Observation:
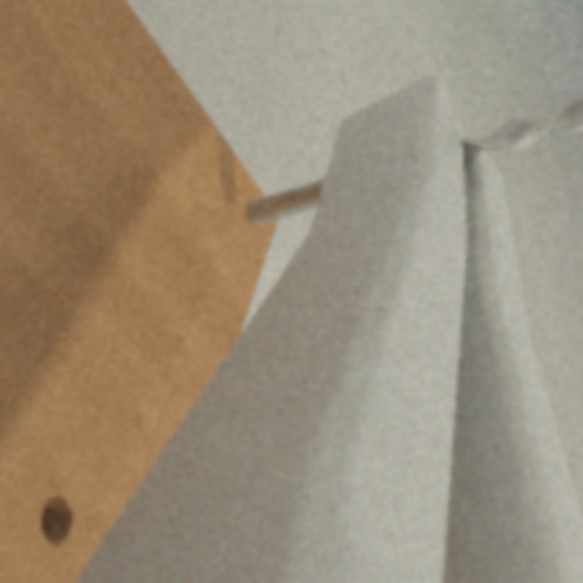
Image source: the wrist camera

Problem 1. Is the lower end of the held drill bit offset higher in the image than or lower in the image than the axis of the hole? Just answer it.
Higher
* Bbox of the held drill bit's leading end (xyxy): [243, 201, 260, 226]
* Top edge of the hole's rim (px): (56, 495)
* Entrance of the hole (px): (58, 519)
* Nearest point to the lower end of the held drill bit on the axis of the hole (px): (85, 515)
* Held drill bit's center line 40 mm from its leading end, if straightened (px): (575, 138)
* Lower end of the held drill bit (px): (252, 213)
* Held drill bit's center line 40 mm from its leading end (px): (549, 123)
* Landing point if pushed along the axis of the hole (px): (231, 218)
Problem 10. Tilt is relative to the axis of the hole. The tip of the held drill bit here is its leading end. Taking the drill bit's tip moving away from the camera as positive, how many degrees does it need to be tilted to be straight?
-9°
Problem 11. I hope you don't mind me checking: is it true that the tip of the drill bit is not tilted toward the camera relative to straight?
Yes
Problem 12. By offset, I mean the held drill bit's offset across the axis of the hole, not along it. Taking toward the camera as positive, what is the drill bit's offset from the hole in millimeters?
-33 mm
